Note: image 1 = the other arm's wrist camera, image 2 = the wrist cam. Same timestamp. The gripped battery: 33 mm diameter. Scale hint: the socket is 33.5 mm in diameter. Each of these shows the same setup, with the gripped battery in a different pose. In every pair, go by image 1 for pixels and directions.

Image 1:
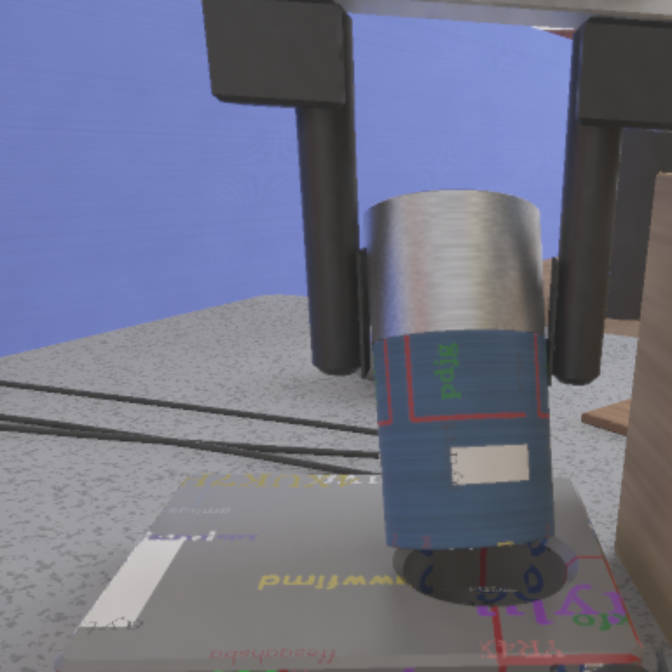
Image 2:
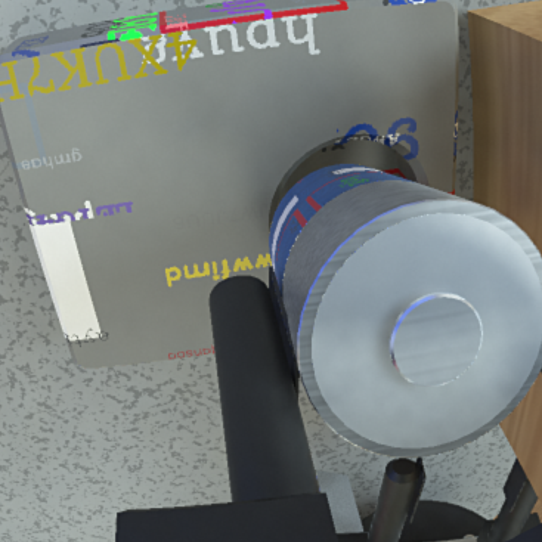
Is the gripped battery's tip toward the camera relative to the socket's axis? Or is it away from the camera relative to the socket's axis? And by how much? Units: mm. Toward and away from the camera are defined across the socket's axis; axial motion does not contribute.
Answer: Toward, 3.1 mm
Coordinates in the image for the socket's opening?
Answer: (486, 558)

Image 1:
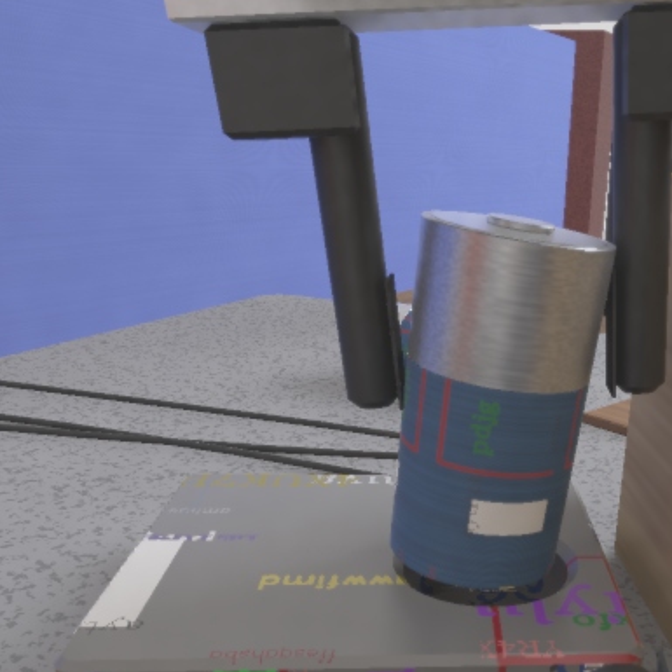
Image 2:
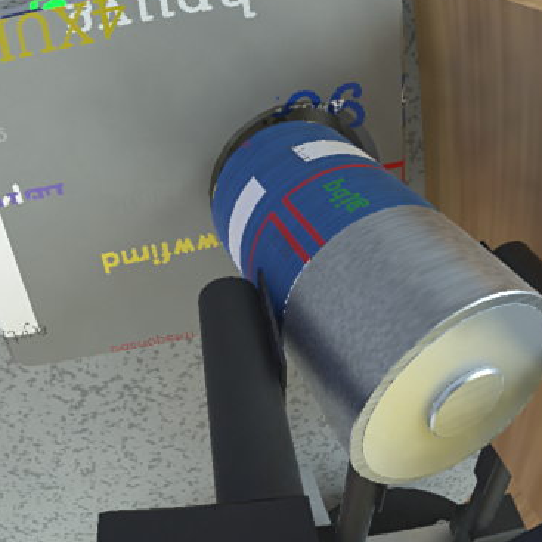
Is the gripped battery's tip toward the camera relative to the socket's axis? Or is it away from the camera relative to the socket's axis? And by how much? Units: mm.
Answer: Toward, 0.5 mm
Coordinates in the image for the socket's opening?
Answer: (486, 558)
